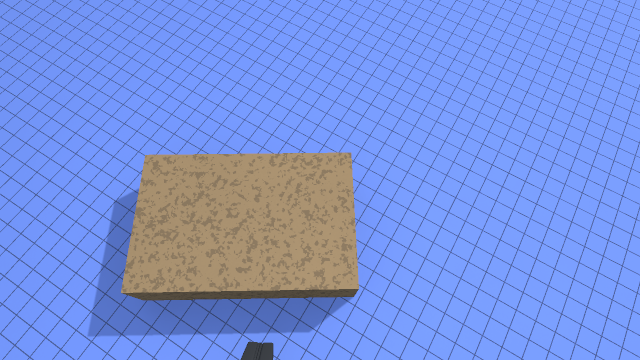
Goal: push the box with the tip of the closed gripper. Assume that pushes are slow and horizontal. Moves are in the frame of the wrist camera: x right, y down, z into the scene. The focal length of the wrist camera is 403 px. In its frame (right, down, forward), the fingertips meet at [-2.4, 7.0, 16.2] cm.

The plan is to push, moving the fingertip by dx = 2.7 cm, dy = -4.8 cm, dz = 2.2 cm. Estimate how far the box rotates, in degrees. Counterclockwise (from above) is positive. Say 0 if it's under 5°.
31

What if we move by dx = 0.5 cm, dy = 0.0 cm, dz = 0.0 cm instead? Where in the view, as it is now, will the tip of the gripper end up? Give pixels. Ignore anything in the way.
[273, 354]
